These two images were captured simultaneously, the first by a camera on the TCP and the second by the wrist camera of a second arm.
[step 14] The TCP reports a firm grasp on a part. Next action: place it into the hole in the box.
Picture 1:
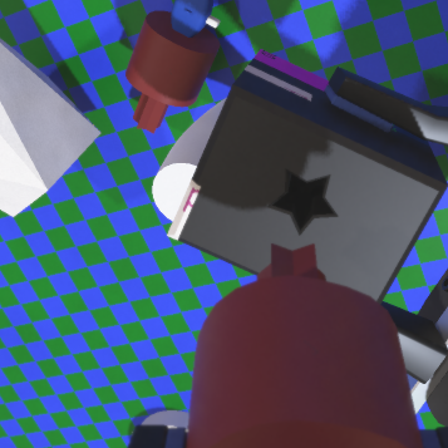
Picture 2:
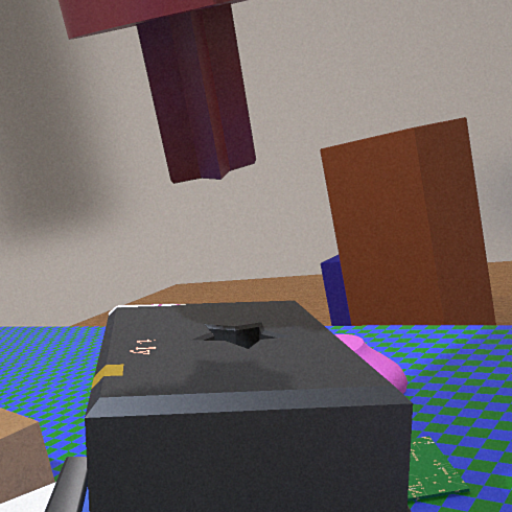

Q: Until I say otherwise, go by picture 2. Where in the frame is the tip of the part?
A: (211, 171)

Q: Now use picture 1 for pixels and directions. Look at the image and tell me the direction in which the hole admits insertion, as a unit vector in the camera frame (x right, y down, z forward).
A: [0.07, -0.33, 0.94]

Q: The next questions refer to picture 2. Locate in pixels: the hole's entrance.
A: (239, 333)

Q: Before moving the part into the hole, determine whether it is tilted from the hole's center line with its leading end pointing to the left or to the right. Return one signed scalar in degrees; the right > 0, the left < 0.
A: +10

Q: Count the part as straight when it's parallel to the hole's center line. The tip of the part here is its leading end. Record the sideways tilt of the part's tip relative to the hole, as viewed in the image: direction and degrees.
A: Right, 10°

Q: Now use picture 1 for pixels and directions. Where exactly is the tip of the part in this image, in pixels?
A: (291, 265)

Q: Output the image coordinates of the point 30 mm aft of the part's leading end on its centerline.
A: (299, 400)

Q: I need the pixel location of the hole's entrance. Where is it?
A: (304, 200)

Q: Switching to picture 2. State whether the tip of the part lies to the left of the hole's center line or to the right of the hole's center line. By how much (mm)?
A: Left, 3.9 mm

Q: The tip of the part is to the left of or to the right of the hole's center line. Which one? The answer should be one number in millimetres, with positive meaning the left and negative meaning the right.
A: +3.9

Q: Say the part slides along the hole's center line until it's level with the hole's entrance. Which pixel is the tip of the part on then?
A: (212, 335)

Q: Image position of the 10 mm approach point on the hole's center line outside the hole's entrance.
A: (239, 266)

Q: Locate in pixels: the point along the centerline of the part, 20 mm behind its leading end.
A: (181, 17)

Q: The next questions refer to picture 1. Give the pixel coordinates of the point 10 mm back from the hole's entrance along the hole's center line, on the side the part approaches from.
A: (301, 217)

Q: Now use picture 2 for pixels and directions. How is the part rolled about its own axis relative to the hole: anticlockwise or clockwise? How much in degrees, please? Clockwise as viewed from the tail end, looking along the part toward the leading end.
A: Anticlockwise, 4°

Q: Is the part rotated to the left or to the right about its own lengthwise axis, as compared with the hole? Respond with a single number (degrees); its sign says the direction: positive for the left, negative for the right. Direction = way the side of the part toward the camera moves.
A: -4

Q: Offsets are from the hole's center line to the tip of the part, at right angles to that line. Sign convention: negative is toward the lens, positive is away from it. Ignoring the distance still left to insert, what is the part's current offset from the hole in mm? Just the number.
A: -1.2

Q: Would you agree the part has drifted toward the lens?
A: Yes

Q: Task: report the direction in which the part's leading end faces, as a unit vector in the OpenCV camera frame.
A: [0.20, 0.90, 0.38]

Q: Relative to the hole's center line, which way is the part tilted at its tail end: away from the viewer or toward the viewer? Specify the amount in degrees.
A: Toward, 13°

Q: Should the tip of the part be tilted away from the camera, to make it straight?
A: No

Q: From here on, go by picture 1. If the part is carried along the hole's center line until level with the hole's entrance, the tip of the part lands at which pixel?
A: (298, 218)

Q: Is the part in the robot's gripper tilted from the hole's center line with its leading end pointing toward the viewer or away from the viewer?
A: Toward

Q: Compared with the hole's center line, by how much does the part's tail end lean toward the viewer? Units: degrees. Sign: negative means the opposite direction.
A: -15
